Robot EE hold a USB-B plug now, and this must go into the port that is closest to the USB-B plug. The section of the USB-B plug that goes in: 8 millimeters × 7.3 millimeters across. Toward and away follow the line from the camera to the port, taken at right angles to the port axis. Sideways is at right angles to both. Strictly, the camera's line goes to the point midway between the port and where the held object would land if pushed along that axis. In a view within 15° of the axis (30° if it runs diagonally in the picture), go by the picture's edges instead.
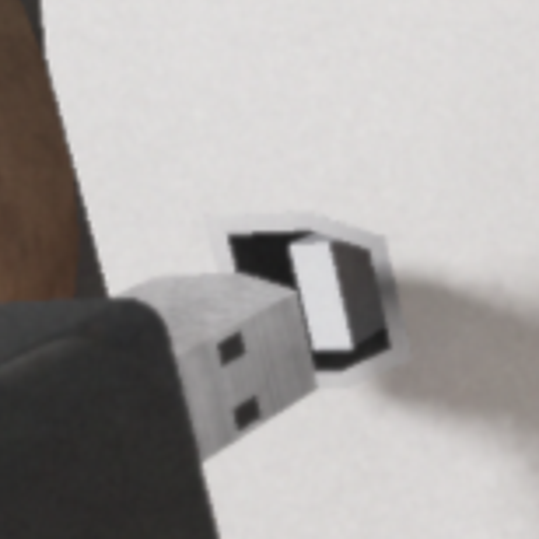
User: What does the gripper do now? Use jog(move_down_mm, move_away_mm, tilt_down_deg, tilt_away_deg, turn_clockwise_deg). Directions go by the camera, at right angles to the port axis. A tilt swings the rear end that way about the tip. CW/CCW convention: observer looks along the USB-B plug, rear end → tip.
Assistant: jog(0.0, 0.0, 0, 0, 0)
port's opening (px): (312, 301)
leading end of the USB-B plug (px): (243, 341)
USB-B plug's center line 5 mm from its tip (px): (177, 378)
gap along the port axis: 6 mm
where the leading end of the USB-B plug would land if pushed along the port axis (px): (312, 302)
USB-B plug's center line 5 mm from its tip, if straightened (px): (177, 379)
